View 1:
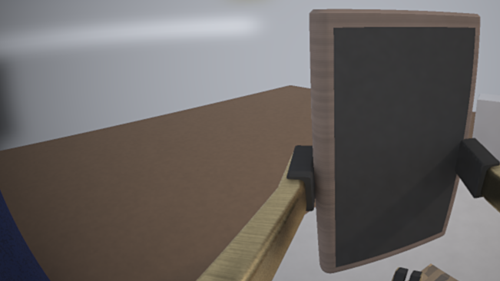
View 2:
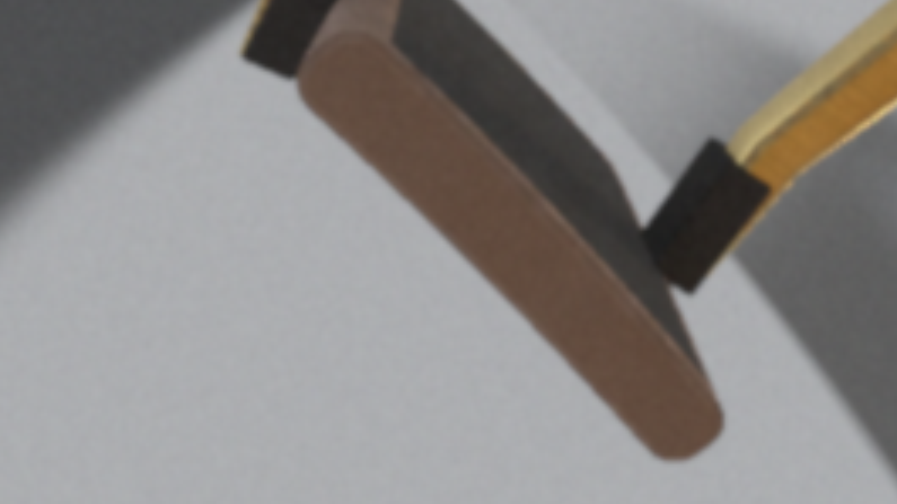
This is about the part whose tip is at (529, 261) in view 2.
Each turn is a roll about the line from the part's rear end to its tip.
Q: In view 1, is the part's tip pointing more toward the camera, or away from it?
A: Away
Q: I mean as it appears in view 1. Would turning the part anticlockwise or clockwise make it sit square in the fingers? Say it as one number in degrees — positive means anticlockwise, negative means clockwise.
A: -17.8
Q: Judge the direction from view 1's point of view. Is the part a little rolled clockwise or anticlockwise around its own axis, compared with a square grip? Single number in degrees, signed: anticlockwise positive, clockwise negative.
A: 17.8
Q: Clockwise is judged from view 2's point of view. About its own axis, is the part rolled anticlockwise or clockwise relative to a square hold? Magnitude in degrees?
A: 17.8° clockwise
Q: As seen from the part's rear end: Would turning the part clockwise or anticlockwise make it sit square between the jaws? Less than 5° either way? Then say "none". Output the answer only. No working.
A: Clockwise
